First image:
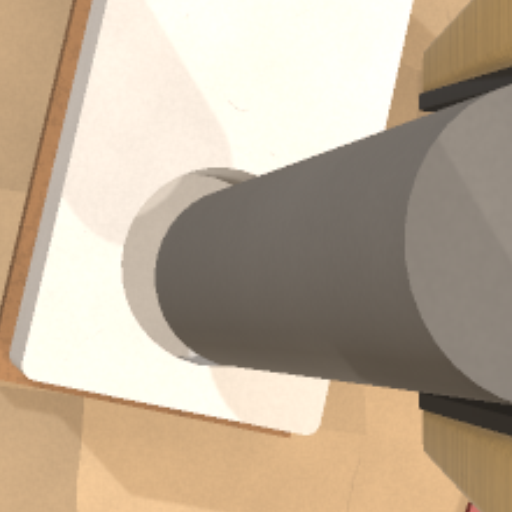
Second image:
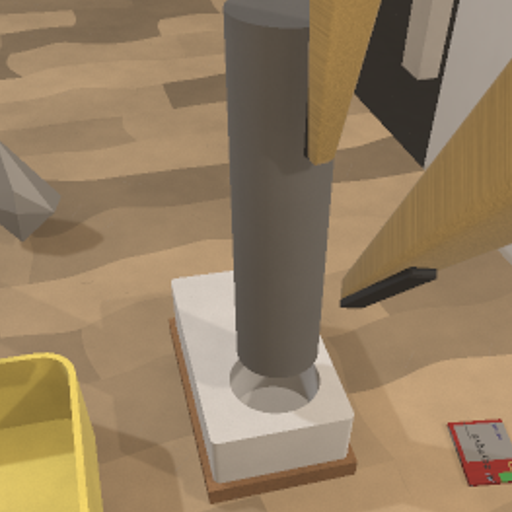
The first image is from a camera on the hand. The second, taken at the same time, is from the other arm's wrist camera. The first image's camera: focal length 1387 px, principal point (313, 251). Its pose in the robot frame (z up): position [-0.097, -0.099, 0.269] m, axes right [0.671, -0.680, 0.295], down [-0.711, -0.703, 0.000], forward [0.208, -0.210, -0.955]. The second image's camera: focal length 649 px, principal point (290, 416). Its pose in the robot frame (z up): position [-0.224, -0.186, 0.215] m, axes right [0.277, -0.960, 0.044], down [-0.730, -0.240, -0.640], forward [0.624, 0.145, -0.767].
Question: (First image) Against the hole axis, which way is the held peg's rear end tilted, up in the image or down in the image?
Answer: Up

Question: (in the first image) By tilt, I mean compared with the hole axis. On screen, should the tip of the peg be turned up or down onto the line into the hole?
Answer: up

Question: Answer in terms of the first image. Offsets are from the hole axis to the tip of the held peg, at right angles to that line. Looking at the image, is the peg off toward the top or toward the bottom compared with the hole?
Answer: It's off toward the bottom of the image.

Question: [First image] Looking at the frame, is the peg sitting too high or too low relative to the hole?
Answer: Too low

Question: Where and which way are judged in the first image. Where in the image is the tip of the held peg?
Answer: (243, 277)

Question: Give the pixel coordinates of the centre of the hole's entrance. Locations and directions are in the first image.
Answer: (220, 267)

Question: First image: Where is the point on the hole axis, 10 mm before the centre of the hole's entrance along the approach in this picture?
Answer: (234, 267)

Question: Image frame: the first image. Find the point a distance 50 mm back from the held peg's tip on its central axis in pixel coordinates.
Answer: (343, 266)

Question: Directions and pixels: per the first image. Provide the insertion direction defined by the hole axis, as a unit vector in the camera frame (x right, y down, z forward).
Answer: [-0.30, 0.00, 0.96]

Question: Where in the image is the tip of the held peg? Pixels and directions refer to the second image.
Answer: (277, 349)

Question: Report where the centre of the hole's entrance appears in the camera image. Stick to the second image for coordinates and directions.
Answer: (274, 378)

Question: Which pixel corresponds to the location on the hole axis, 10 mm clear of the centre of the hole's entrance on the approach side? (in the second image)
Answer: (275, 360)

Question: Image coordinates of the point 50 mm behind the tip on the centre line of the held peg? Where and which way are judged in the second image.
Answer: (280, 226)

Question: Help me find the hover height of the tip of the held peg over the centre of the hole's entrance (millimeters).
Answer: 16.8 mm

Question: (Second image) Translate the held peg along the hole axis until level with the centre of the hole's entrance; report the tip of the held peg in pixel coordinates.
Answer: (276, 381)

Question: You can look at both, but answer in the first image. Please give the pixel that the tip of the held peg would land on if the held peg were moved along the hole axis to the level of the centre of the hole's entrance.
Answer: (219, 275)
